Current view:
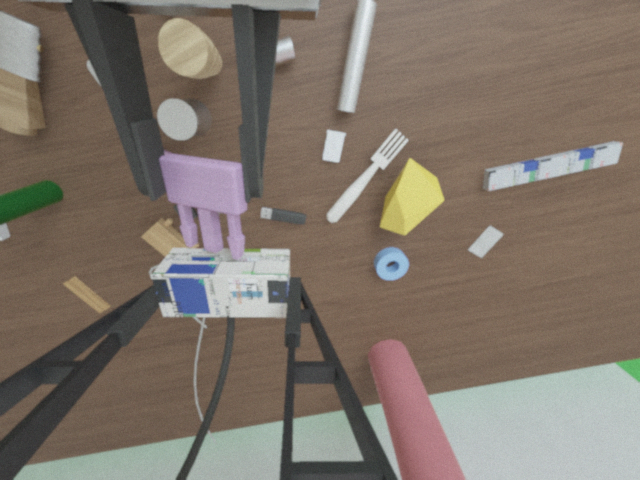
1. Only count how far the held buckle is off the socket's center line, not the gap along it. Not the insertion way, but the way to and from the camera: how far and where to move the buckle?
4.1 mm closer to the camera

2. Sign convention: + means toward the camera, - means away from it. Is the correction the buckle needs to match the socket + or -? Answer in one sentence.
The correction is +.

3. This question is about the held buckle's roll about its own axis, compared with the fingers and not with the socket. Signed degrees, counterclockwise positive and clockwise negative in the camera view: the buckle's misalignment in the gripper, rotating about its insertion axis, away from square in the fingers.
-23.1°

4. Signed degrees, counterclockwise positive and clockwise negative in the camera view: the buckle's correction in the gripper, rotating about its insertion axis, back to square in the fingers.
23.1°

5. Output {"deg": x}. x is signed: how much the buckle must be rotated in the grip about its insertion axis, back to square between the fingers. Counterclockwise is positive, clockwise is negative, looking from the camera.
{"deg": 23.1}

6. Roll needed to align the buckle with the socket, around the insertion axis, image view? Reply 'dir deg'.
ccw 23.1

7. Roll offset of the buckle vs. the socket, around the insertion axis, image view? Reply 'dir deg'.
cw 23.1

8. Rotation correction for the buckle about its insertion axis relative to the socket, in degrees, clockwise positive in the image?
-23.1

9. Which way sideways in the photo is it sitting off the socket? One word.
left

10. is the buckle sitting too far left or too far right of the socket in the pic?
too far left
